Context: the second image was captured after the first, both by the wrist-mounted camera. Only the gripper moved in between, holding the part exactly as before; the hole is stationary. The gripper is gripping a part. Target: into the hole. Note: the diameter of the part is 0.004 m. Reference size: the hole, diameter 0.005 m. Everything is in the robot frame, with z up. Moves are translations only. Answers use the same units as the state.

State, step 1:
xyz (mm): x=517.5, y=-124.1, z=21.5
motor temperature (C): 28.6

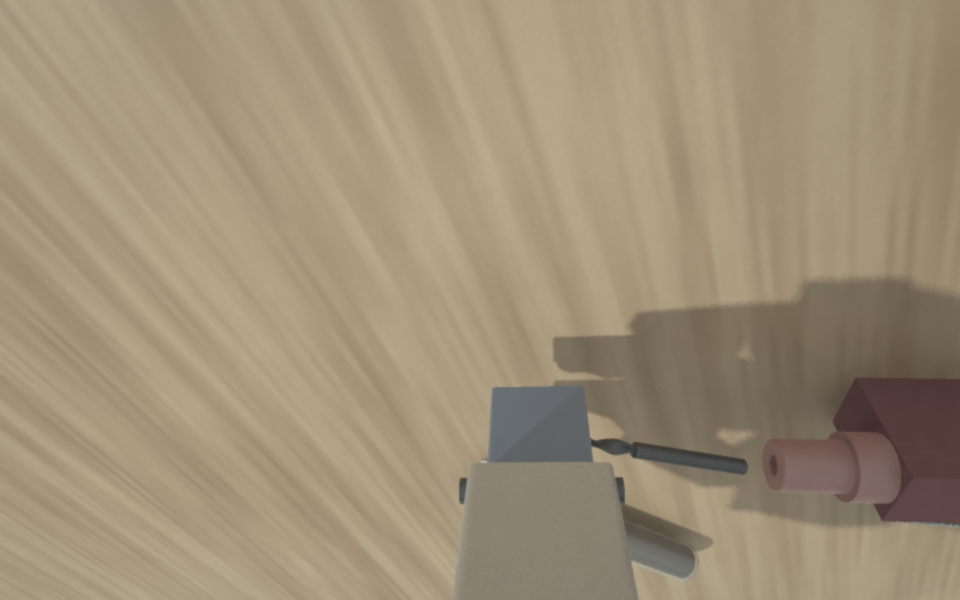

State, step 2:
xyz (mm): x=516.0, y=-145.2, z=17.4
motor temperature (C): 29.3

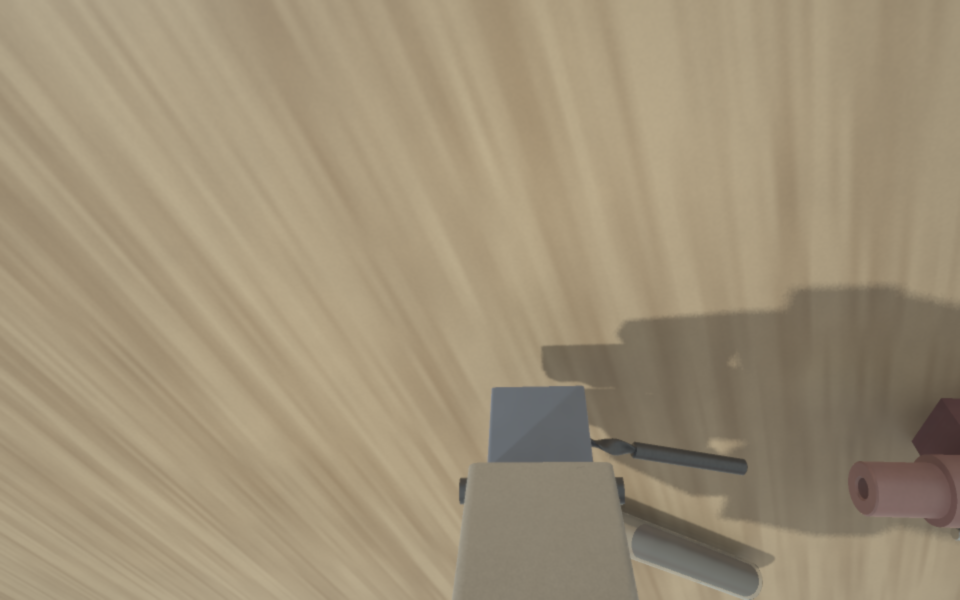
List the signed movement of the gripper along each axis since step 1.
x=-1.5, y=-21.1, z=-4.1
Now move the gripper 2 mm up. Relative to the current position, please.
x=0.0, y=0.0, z=2.0
